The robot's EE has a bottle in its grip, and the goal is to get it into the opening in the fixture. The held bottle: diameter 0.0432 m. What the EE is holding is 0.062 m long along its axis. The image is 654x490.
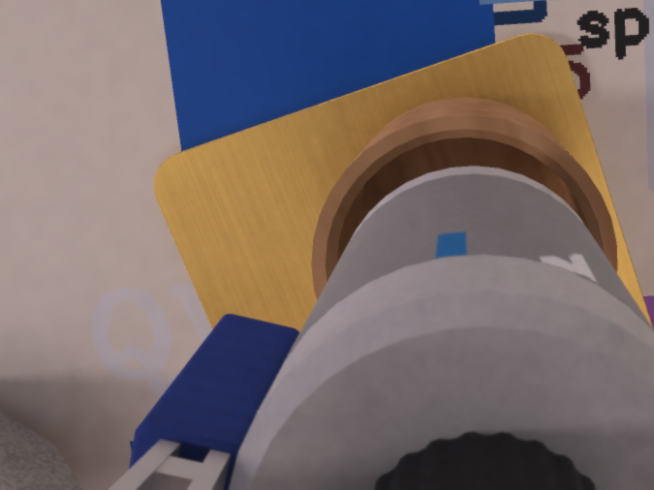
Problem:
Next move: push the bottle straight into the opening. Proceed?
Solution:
Yes. It's lined up and straight, so slide it straight in.
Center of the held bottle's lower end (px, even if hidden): [471, 291]
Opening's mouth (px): [465, 266]
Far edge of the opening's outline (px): [468, 386]
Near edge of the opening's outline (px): [461, 139]
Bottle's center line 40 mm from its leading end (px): [479, 466]
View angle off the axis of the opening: 22 degrees
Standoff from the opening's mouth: 9 mm
